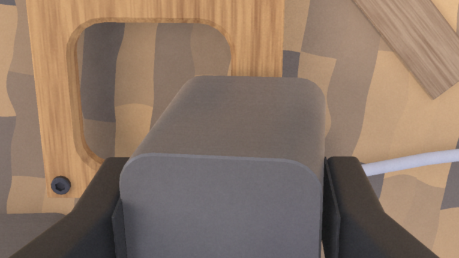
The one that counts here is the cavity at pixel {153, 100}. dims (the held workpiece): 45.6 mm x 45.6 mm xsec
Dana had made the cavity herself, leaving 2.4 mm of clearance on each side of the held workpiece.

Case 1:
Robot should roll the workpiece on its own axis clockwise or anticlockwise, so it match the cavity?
clockwise

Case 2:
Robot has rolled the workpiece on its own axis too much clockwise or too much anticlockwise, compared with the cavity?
anticlockwise

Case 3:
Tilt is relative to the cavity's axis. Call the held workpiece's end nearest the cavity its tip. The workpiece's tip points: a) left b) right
b

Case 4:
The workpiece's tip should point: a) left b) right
a

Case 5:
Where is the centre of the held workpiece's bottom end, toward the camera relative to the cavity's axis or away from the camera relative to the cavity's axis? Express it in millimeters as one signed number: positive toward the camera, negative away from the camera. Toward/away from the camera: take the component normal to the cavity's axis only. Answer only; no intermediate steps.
-6.4
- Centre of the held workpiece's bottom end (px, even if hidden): (251, 144)
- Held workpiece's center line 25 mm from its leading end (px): (240, 180)
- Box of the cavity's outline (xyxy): [69, 23, 231, 171]
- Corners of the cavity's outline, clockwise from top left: (69, 23), (231, 24), (230, 171), (81, 169)
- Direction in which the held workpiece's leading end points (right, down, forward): [0.16, -0.34, 0.93]
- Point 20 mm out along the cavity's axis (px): (144, 123)
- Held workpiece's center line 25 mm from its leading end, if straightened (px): (253, 181)
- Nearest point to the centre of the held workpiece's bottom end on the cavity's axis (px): (149, 110)
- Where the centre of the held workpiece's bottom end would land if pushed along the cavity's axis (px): (251, 133)
